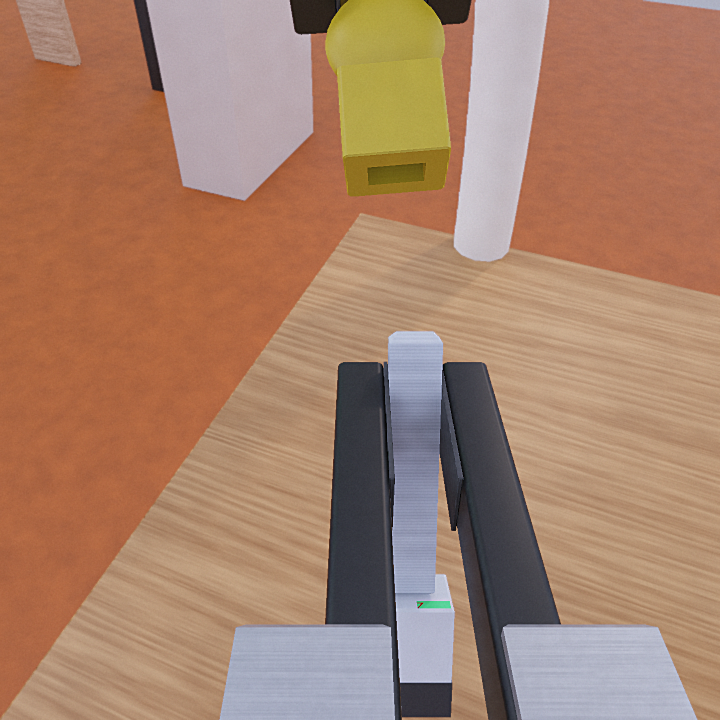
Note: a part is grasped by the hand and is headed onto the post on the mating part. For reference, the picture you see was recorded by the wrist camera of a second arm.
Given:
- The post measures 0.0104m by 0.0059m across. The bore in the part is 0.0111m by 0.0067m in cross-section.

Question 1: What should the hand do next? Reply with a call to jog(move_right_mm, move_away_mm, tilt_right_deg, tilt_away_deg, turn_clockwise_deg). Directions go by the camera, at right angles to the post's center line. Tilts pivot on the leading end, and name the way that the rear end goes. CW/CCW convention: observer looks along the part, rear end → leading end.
jog(4.2, -4.9, 6, -27, -2)
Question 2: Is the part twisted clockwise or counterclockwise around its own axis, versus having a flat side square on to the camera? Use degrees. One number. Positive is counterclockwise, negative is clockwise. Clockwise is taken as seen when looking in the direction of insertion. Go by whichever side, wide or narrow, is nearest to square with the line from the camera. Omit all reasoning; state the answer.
3
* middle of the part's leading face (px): [396, 174]
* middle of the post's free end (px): [415, 332]
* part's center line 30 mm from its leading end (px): [385, 42]
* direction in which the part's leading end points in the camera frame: [0.07, 0.97, -0.23]
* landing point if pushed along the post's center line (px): [394, 327]
